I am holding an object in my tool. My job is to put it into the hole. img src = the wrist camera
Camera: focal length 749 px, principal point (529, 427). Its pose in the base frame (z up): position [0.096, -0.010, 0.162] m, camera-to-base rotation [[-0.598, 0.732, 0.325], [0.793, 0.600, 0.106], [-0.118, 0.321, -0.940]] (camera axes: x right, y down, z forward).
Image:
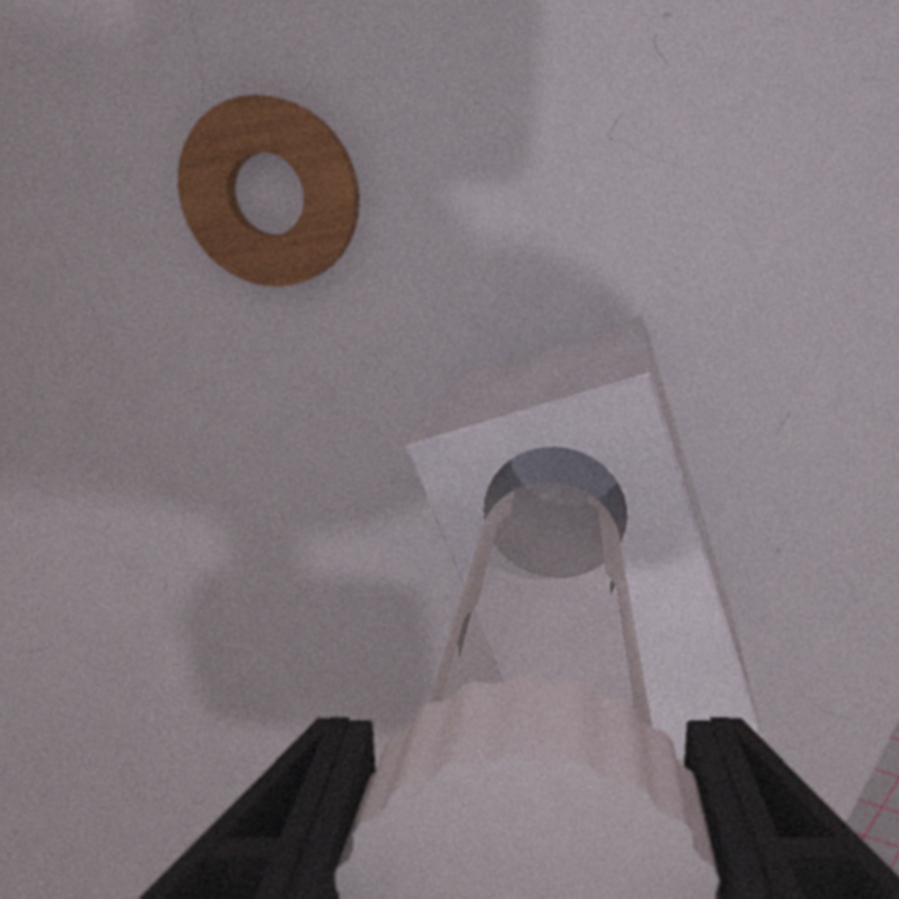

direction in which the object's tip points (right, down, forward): [0.05, -0.24, 0.97]
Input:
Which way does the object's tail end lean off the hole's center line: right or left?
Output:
right
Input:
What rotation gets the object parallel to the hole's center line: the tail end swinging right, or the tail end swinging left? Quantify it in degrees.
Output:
left, 3 degrees
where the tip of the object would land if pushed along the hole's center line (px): (554, 523)
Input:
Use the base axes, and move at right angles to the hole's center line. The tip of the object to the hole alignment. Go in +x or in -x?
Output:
-x
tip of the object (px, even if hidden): (549, 546)
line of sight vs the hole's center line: 26 degrees
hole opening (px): (554, 514)
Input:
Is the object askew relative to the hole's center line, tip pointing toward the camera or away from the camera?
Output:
away
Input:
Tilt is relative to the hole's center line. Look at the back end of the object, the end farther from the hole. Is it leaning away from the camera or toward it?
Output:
Toward it
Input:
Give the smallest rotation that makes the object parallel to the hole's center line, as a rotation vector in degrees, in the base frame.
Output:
[0, 6, 0]
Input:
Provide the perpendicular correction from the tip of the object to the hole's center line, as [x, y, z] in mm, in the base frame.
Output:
[-1.5, -1.0, 0.0]
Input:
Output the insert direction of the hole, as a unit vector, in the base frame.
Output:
[0.00, 0.00, -1.00]
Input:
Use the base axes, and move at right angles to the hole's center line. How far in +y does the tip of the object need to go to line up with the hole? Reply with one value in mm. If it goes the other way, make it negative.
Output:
-1.0
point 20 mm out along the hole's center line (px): (542, 574)
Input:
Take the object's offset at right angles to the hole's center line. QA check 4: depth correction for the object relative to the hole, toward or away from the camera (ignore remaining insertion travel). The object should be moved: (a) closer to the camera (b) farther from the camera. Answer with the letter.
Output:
a
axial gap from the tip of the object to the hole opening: 8.3 mm
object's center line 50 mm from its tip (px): (536, 754)
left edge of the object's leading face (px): (487, 535)
